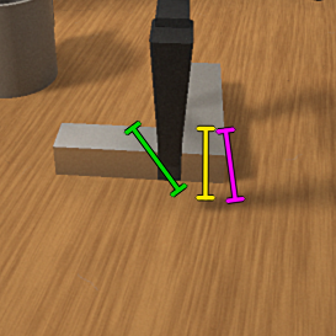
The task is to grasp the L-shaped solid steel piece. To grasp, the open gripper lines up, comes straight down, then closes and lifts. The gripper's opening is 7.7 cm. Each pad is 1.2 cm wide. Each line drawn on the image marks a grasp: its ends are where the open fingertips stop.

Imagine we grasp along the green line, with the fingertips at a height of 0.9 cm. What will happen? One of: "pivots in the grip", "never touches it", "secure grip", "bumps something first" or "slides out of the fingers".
pivots in the grip
